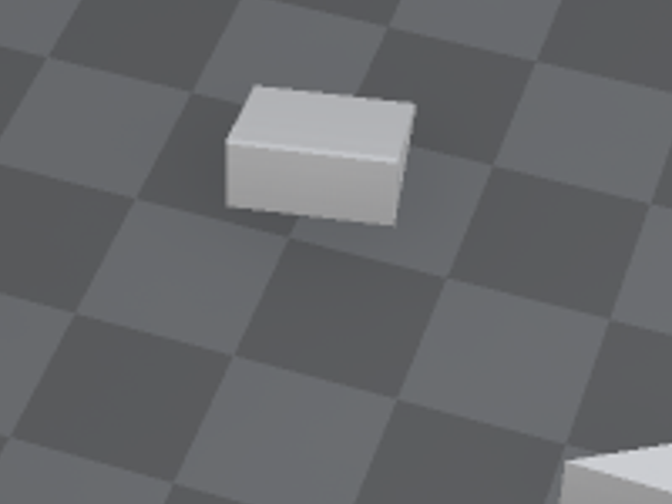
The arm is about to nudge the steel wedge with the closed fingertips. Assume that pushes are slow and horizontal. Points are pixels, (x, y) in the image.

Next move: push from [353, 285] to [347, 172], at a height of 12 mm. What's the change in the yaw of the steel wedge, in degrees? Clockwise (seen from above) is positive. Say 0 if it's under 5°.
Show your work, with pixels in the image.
In the image, it goes mostly up.
The center of mass is at [319, 151]. Projected to the push's height, it's at [320, 142].
The push's line passes right of the center of mass.
Pushing up, right of the center of mass, turns it counterclockwise.
Answer: -21
